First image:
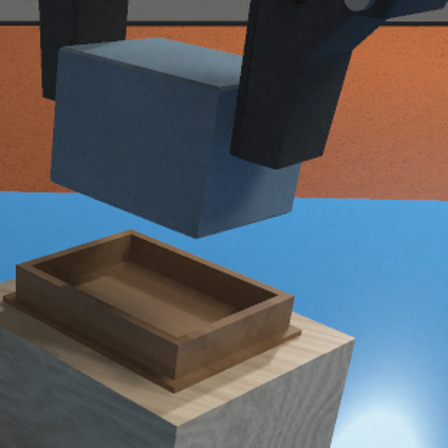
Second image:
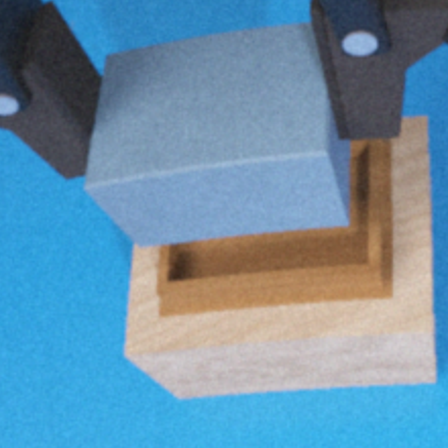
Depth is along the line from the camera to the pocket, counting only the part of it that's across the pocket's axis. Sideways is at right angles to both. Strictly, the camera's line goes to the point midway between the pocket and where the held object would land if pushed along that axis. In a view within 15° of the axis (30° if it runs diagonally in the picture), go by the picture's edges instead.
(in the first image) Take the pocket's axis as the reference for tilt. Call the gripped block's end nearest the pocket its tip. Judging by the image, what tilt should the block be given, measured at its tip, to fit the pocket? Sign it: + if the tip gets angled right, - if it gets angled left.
1.5°
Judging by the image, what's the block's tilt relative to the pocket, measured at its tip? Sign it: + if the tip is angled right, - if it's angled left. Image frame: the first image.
-1.5°
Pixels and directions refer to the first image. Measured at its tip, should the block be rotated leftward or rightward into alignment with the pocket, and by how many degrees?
Rightward, 1.5°
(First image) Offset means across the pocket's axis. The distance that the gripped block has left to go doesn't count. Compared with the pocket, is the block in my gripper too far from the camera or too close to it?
It's too far from the camera.
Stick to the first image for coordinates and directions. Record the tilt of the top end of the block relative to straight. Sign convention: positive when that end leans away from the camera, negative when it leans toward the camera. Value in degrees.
1.6°
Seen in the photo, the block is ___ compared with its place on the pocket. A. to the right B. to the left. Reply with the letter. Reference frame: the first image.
A
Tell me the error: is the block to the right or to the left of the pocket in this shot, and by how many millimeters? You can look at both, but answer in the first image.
To the right, 1.5 millimeters
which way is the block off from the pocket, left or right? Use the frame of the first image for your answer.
right
